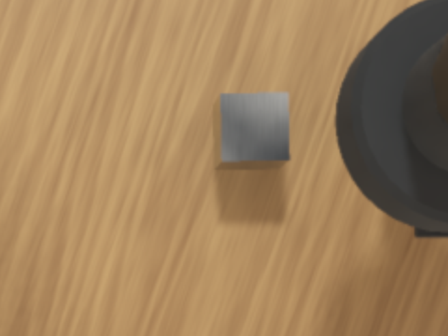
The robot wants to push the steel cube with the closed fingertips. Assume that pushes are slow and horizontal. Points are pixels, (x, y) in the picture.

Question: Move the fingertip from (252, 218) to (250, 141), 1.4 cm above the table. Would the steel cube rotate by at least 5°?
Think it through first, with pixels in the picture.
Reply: In the picture, it goes mostly up.
The center of mass is at (250, 132).
The push's line passes through the center of mass.
Pushing up, through the center of mass, slides it with almost no turn.
Answer: No
